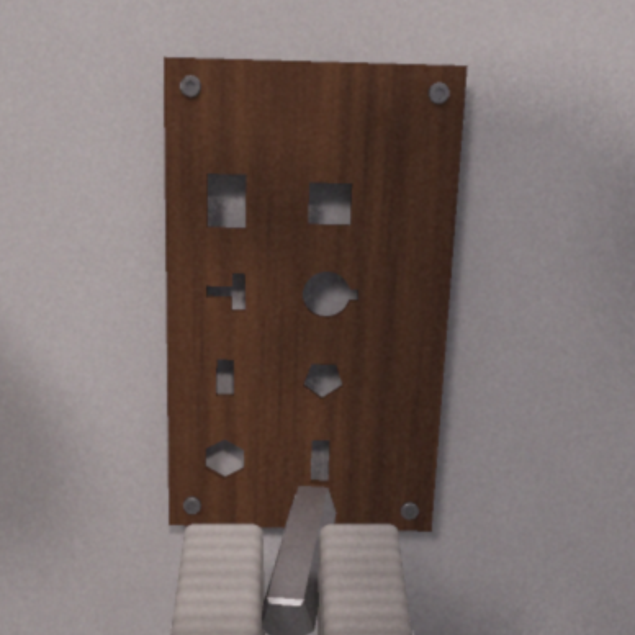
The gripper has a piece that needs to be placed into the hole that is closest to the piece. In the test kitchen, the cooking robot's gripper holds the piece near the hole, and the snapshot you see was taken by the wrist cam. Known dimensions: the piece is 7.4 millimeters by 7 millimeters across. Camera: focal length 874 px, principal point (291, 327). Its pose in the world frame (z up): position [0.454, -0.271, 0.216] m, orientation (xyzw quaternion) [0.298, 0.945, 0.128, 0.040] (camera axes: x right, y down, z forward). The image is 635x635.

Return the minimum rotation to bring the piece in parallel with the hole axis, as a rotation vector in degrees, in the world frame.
[-4, -7, 0]
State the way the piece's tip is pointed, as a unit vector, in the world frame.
[-0.12, 0.07, -0.99]
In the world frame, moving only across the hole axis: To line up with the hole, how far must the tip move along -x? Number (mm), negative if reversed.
+4.2
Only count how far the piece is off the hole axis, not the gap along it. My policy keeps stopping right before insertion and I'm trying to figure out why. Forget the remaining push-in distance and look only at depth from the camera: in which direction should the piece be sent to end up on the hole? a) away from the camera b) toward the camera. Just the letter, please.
b
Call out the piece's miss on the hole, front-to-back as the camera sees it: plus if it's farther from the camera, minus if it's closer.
+2.2 mm
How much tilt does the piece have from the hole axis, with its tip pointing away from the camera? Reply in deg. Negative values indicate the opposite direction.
0
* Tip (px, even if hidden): (313, 503)
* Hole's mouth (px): (323, 380)
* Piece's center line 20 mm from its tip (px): (297, 570)
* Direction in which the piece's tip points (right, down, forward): [0.14, -0.28, 0.95]
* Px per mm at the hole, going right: 4.6
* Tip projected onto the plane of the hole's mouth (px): (307, 391)
